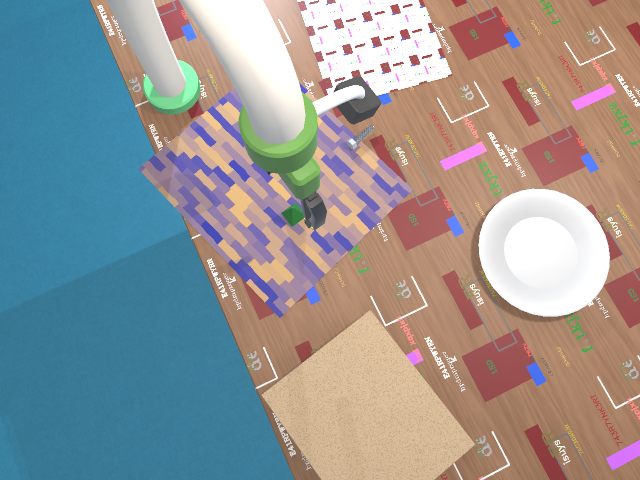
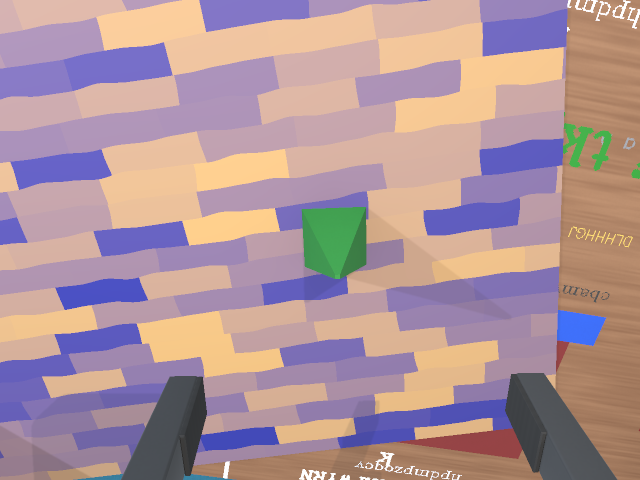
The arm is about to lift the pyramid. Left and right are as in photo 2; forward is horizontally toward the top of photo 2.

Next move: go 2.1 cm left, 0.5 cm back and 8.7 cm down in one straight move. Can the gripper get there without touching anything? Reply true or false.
true
